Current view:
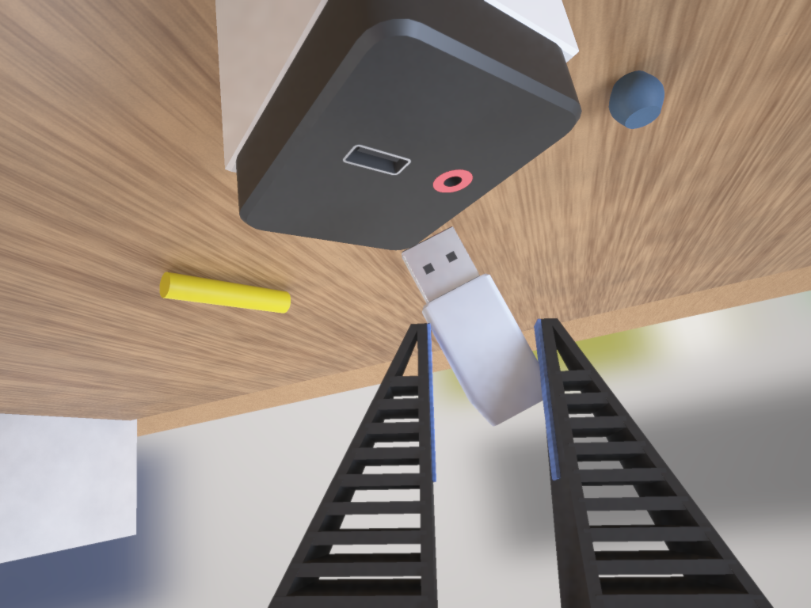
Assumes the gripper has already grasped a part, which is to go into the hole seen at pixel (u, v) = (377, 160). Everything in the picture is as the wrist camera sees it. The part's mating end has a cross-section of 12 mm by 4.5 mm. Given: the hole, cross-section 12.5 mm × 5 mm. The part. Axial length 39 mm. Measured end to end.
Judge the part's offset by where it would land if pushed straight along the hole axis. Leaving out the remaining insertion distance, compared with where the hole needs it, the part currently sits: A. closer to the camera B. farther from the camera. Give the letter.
B
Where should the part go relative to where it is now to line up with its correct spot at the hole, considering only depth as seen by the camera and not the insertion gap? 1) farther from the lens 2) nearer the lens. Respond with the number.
2
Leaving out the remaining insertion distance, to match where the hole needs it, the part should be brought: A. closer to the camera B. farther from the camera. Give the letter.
A
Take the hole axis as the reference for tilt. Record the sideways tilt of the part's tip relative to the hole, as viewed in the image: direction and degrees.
Left, 17.6°
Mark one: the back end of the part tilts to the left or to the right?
right
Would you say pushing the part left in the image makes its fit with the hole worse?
No
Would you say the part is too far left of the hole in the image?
No
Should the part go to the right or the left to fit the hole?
It should go to the left.
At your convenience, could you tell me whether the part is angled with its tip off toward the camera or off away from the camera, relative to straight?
Toward
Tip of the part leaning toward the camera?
Yes
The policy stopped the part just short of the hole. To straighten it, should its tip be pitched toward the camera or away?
Its tip should be pitched away from the camera.
